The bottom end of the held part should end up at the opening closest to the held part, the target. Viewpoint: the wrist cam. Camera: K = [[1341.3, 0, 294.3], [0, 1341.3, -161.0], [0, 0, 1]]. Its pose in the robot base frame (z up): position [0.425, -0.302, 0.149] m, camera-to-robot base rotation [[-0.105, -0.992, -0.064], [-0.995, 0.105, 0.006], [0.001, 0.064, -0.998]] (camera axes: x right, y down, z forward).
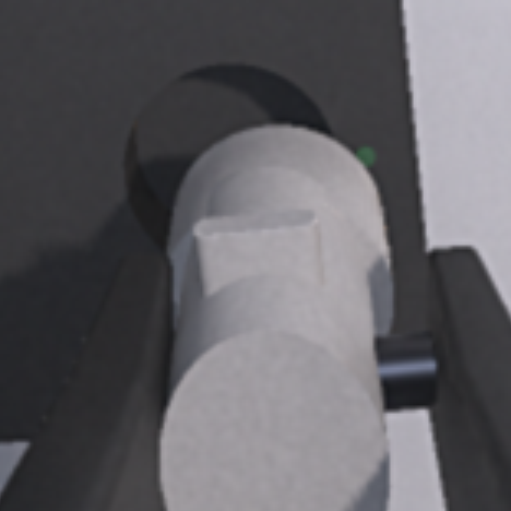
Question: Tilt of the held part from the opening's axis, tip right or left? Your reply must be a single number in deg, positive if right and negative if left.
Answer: -1
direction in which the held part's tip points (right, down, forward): [-0.01, -0.21, 0.98]

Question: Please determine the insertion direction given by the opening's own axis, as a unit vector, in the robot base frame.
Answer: [0.00, 0.00, -1.00]

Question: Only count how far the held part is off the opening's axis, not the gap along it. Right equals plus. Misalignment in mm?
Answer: 5 mm

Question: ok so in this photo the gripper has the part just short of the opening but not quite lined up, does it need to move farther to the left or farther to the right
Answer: farther to the left

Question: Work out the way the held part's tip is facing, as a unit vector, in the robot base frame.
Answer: [0.15, -0.01, -0.99]
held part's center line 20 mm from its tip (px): [276, 341]

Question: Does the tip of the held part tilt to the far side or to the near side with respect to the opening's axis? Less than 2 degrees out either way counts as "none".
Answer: near side
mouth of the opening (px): [231, 169]
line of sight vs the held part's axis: 28 degrees
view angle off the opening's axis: 18 degrees
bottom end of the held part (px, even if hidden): [277, 218]

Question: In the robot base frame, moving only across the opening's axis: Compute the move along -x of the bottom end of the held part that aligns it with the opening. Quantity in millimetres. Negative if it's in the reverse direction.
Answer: -1
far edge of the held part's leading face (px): [269, 307]
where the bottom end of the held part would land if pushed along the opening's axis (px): [279, 175]
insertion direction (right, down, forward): [0.00, -0.06, 1.00]
